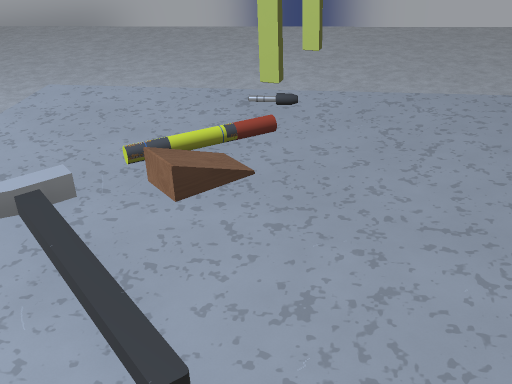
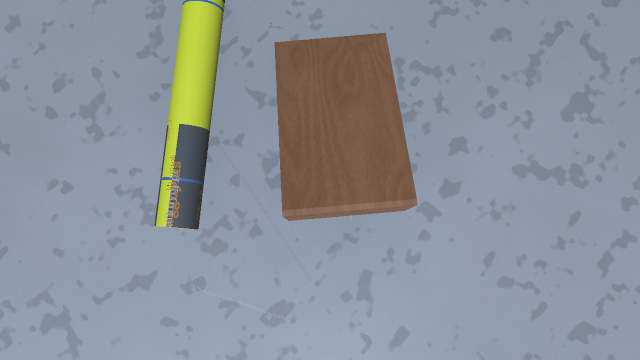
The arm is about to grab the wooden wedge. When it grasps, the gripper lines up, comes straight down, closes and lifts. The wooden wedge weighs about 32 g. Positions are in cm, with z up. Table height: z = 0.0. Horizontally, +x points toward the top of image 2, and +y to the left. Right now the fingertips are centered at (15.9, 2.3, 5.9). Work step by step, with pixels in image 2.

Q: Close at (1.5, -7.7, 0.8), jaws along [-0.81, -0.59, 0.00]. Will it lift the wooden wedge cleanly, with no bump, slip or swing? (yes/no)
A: Open fingertips: (389, 70) and (553, 280)
Their height above the table: 0.8 cm
Way in: a finger hits the wooden wedge at (373, 78).
Answer: no
